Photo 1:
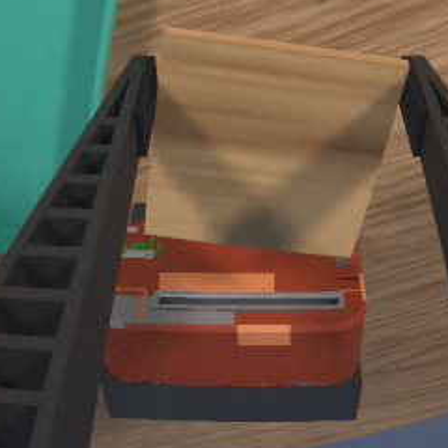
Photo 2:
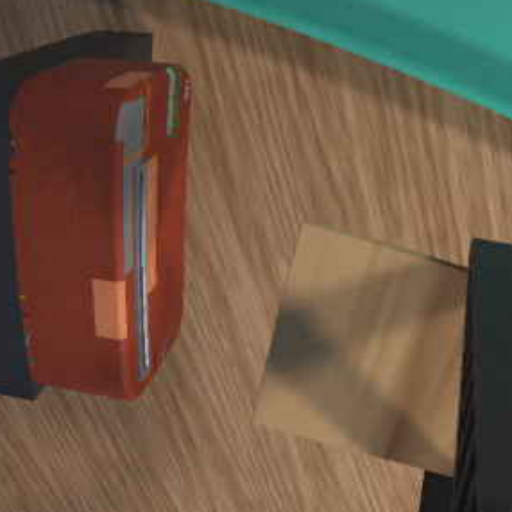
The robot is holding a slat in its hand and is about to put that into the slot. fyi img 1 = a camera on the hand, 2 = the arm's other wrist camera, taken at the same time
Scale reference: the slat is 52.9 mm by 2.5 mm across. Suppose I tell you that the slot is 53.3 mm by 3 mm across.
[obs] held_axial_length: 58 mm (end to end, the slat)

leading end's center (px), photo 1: (248, 244)
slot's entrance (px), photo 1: (248, 300)
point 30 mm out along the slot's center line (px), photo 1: (247, 227)
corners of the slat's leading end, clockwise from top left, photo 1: (145, 227), (349, 251), (350, 258), (144, 234)
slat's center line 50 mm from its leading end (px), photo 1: (282, 76)
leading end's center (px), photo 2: (274, 327)
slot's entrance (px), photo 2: (142, 276)
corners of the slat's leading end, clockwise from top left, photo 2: (303, 217), (253, 416), (251, 422), (301, 222)
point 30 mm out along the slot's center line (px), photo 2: (259, 293)
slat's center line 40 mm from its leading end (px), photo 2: (445, 376)
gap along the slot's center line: 36.6 mm
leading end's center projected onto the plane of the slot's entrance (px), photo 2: (121, 304)
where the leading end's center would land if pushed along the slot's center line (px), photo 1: (250, 335)

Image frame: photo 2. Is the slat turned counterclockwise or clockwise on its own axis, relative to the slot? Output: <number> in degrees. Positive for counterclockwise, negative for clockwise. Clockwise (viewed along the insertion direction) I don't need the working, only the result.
0

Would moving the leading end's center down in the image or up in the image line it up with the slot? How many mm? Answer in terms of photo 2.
up, 7.1 mm

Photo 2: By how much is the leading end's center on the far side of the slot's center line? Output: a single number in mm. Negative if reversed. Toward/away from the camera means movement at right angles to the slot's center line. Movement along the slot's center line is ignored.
-11.4

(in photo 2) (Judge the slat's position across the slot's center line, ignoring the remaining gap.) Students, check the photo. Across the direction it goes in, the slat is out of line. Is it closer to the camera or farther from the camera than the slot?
Closer

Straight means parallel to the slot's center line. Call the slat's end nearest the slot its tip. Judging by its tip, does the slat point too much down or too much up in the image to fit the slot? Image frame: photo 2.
up

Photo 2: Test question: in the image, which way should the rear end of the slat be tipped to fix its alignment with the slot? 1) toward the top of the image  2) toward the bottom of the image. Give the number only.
1

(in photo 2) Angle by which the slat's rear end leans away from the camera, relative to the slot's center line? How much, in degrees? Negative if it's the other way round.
5

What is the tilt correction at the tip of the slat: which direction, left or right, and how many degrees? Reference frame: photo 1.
Right, 9°

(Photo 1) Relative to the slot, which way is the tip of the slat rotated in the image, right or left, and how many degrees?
Left, 9 degrees

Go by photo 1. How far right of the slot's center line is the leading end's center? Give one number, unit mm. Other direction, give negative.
0.3
